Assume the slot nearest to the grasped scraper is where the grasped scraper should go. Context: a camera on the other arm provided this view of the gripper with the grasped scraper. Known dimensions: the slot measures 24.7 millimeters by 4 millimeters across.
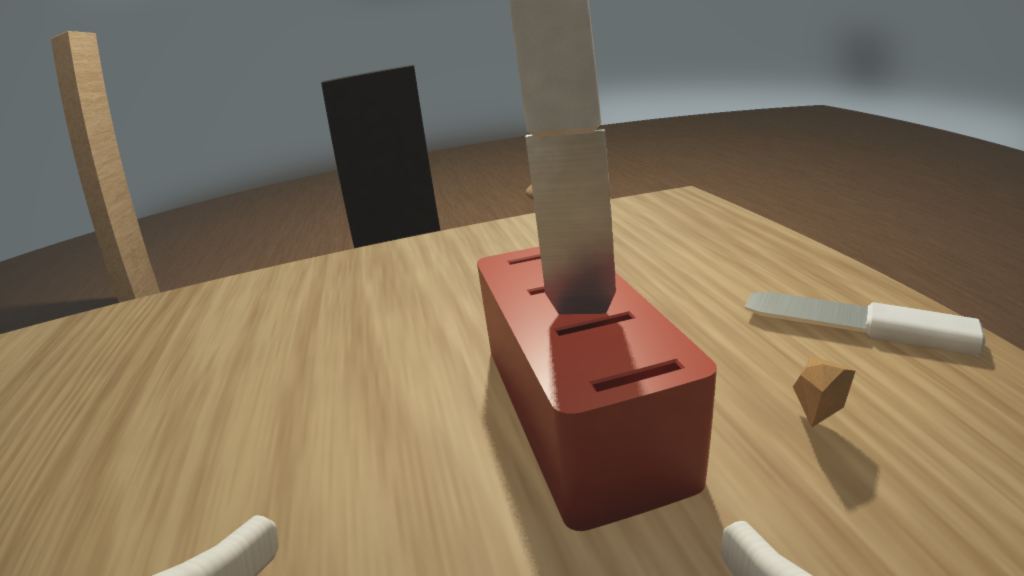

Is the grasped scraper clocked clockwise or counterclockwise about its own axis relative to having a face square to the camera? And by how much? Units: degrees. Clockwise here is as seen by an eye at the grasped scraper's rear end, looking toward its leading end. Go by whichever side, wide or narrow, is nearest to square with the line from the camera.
8 deg clockwise

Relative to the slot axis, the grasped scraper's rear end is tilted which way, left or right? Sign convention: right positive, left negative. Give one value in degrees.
-1

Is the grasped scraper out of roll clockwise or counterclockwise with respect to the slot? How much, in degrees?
26 deg clockwise

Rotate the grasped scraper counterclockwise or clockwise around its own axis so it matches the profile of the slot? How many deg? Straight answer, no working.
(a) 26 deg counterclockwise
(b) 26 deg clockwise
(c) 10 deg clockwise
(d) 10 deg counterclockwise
a

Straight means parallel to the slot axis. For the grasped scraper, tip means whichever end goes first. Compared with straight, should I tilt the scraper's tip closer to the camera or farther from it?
Closer to the camera.

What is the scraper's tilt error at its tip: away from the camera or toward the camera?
The tip is off by 2° away from the camera.

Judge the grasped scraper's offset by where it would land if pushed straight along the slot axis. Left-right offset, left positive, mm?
3.7 mm

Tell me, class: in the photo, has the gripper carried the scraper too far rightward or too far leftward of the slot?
It has carried it too far leftward.

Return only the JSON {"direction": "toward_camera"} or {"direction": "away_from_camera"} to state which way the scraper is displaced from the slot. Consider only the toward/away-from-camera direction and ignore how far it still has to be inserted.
{"direction": "away_from_camera"}

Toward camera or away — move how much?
7.1 mm toward the camera.

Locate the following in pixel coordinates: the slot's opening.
[594, 323]

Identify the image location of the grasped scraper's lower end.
[582, 313]

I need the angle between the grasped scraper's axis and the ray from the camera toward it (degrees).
61

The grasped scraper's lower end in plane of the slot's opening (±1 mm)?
yes

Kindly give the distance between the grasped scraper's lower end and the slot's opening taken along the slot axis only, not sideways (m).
0.0002

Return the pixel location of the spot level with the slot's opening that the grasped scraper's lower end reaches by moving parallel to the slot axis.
[582, 313]
